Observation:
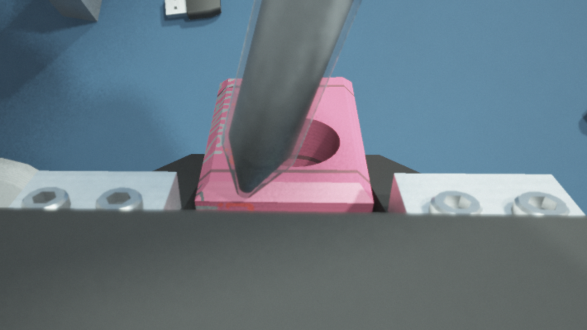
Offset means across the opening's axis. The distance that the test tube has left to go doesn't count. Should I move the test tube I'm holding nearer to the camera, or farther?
I should move it farther.

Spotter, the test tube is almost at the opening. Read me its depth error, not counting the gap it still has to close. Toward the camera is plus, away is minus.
+12.0 mm

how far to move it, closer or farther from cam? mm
farther, 12.0 mm

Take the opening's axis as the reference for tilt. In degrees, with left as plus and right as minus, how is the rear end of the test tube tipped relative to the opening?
-15°

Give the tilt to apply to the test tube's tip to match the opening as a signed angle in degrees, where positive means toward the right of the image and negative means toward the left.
+15°

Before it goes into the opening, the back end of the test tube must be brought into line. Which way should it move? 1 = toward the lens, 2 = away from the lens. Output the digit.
2

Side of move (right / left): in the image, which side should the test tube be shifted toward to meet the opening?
Right

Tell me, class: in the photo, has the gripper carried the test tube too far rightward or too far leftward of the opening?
It has carried it too far leftward.

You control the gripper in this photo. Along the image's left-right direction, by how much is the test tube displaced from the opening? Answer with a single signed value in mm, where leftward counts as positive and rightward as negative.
+6.8 mm
